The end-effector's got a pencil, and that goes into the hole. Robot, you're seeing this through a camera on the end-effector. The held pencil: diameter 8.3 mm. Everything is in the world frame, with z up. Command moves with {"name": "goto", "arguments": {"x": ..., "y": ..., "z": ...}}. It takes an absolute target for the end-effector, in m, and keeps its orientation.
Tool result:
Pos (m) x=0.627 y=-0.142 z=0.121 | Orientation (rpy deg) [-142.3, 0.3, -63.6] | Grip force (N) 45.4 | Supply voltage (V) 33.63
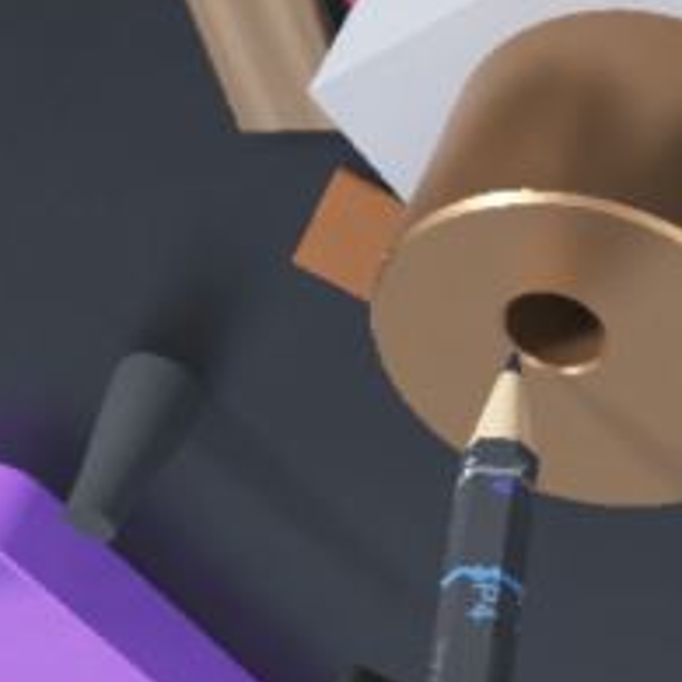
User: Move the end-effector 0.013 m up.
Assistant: {"name": "goto", "arguments": {"x": 0.627, "y": -0.142, "z": 0.134}}
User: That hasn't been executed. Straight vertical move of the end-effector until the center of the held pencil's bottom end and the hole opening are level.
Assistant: {"name": "goto", "arguments": {"x": 0.627, "y": -0.142, "z": 0.119}}
